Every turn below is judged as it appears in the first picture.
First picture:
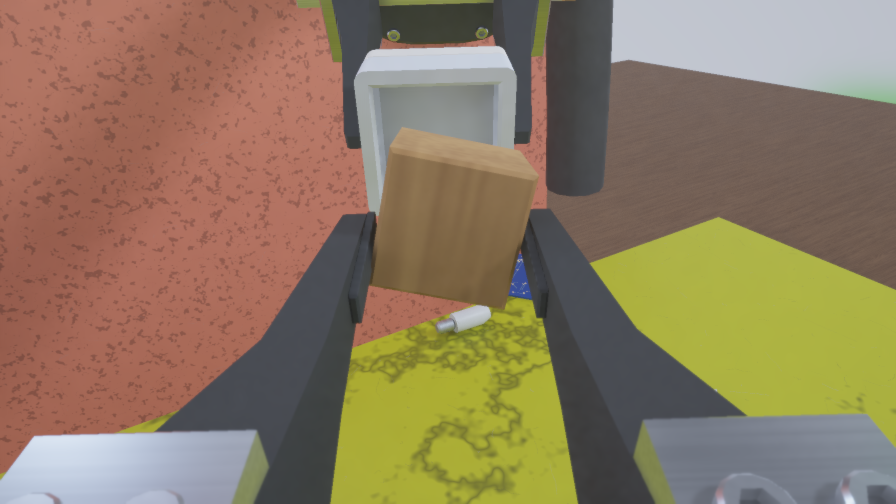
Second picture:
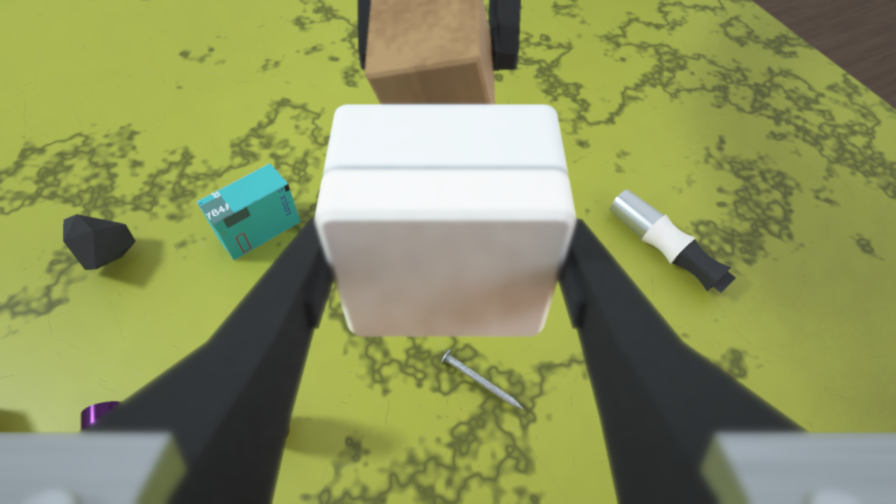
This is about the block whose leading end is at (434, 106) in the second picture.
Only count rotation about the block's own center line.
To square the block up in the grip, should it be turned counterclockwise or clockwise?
Counterclockwise

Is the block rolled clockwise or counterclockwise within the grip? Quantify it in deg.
13° clockwise
